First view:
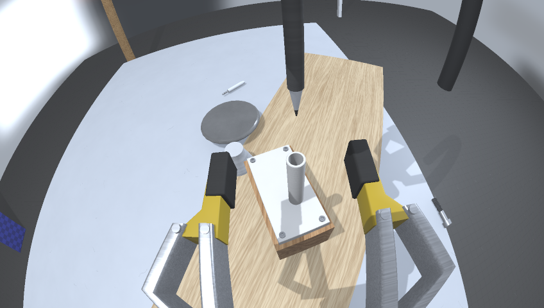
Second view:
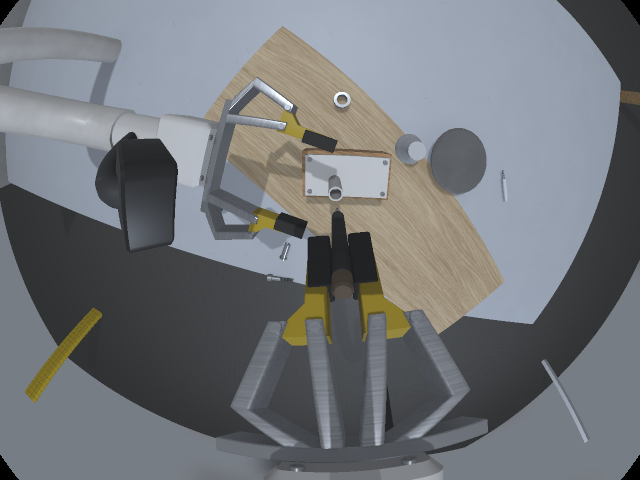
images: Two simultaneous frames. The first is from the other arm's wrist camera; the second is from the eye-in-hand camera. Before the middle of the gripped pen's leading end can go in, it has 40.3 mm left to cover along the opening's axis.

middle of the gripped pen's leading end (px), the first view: [296, 115]
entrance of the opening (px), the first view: [295, 159]
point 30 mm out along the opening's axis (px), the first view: [295, 129]
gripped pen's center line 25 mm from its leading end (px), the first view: [295, 77]
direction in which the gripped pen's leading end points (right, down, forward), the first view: [0.09, 0.62, 0.78]
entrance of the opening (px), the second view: [335, 194]
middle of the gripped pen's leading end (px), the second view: [337, 208]
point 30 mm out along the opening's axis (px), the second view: [336, 203]
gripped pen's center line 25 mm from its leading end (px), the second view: [338, 219]
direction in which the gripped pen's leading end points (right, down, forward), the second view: [0.04, -0.43, 0.90]
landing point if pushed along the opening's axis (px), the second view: [335, 195]
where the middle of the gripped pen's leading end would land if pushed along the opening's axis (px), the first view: [296, 158]
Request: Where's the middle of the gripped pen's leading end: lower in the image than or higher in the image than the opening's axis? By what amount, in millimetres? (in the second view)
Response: 0.9 mm lower
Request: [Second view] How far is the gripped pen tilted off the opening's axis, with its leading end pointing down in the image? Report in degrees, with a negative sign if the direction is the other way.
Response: 0
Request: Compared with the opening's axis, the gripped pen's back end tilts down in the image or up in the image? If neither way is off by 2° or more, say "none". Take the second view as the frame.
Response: none
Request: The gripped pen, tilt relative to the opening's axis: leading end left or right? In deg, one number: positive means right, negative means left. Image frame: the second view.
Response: 0
